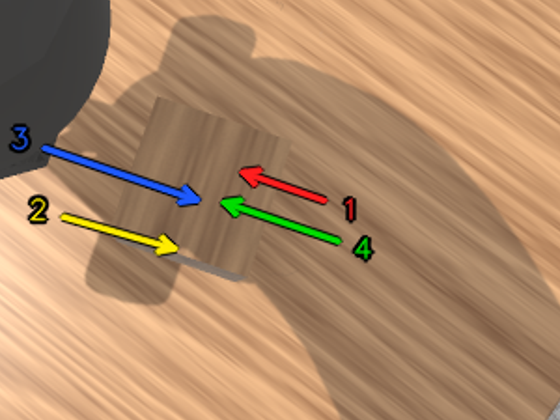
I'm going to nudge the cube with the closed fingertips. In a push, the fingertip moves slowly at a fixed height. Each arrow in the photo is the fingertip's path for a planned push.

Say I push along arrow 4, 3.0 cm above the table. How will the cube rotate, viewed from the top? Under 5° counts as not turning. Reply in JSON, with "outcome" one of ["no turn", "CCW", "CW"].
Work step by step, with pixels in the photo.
The push goes from (338, 241) to (224, 202).
In the photo, it goes mostly left.
The center of mass is at (198, 195).
The push's line passes through the center of mass.
Pushing left, through the center of mass, slides it with almost no turn.
Answer: {"outcome": "no turn"}
